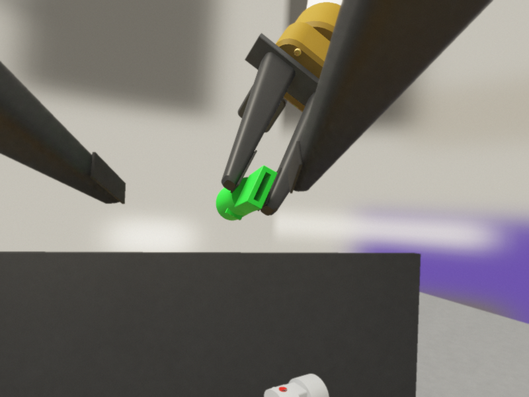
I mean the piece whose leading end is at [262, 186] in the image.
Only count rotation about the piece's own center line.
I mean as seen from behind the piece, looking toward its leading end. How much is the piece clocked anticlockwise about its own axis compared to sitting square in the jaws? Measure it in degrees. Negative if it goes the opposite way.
-6
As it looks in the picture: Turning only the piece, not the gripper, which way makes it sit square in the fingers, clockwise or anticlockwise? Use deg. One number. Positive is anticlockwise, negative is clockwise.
-6
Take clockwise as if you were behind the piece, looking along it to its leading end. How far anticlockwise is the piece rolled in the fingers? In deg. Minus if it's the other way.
-6
